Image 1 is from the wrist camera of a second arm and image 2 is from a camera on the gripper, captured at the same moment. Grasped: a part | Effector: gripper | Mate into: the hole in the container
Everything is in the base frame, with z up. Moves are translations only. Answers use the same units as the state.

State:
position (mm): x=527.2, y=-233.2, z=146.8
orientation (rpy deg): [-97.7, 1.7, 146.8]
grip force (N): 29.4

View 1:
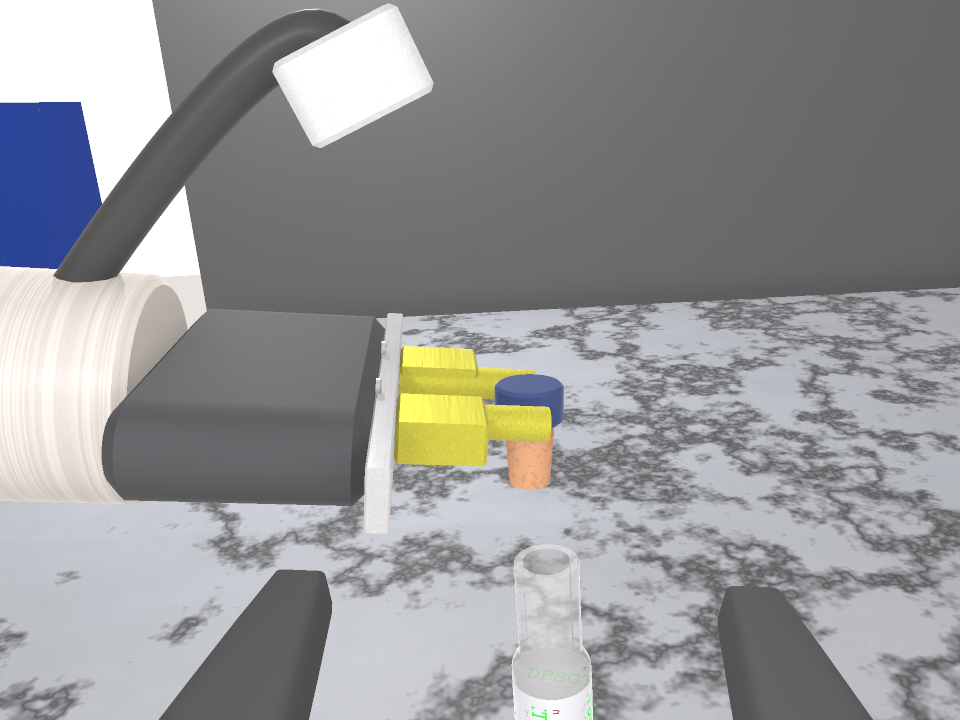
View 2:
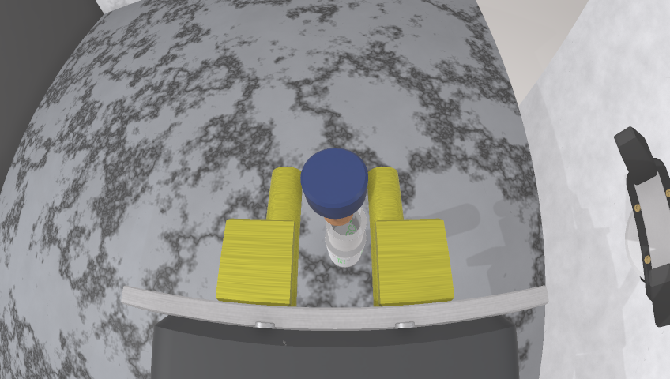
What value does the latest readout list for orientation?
[-97.7, 1.7, 146.8]
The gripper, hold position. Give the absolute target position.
x=527.2, y=-233.2, z=146.8
